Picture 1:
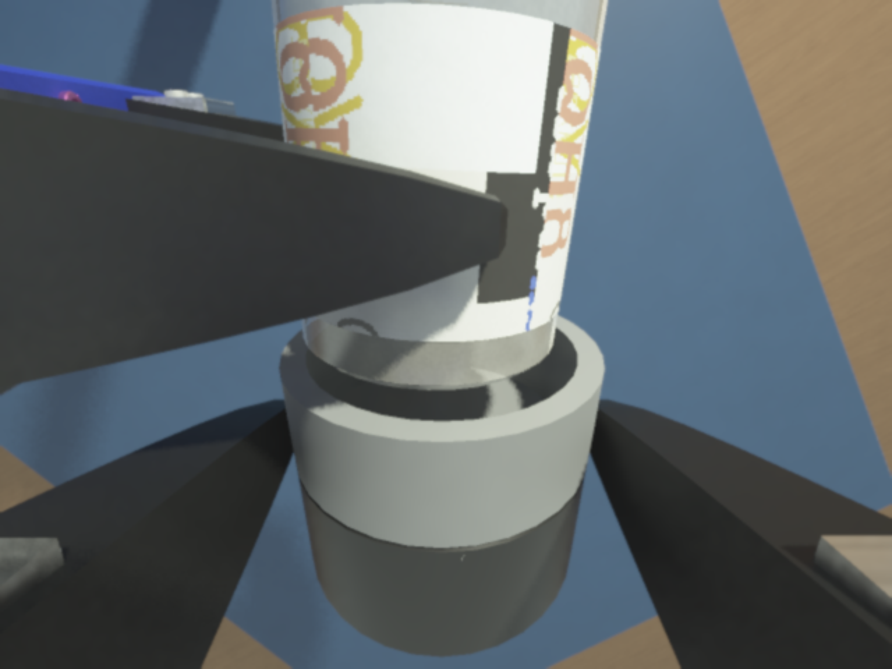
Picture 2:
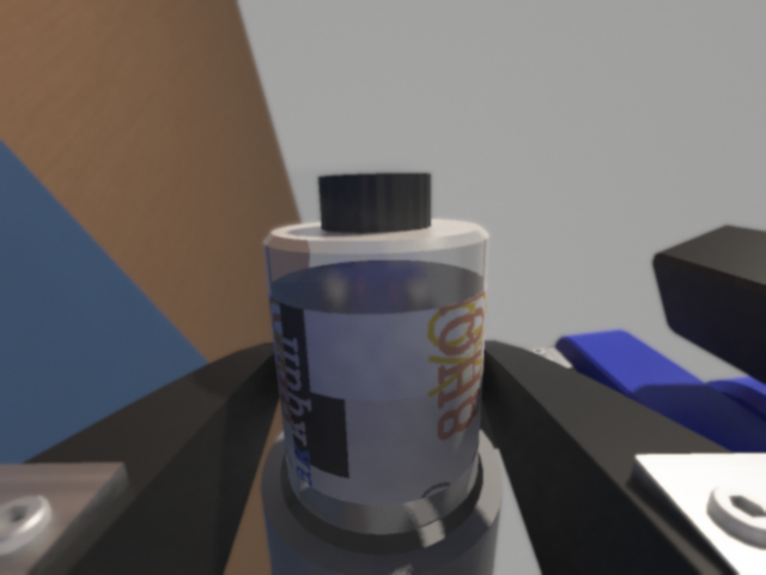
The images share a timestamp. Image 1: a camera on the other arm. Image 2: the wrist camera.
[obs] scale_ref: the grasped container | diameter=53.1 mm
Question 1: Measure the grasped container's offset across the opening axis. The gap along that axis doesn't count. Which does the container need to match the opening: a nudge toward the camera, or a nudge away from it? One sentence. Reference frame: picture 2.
It needs a nudge away from the camera.
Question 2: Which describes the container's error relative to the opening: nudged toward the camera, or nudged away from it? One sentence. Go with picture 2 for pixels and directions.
It's nudged toward the camera.
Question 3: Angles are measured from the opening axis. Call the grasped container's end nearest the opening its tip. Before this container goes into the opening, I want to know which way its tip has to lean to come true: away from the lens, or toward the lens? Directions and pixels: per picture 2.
Away from the lens
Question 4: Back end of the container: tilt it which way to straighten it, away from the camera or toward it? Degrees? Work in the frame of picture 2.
Toward the camera, 2°
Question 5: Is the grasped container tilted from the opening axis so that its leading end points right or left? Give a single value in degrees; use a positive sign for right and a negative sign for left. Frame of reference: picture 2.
+1
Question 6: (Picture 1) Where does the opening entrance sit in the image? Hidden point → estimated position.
[442, 342]
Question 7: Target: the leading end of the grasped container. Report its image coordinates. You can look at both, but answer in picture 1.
[429, 332]
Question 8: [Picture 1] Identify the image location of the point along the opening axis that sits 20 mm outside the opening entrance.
[442, 255]
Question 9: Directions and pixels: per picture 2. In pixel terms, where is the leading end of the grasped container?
[382, 456]
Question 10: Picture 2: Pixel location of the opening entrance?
[381, 456]
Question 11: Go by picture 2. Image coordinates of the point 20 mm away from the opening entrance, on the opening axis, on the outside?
[381, 398]
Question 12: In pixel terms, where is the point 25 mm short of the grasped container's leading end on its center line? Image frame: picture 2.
[380, 378]
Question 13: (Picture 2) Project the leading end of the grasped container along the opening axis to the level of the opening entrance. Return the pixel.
[383, 463]
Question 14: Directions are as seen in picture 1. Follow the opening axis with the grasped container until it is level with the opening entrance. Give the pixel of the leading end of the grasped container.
[429, 343]
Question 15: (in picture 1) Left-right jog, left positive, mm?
-2.8 mm
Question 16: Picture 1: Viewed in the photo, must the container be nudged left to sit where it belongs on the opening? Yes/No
No
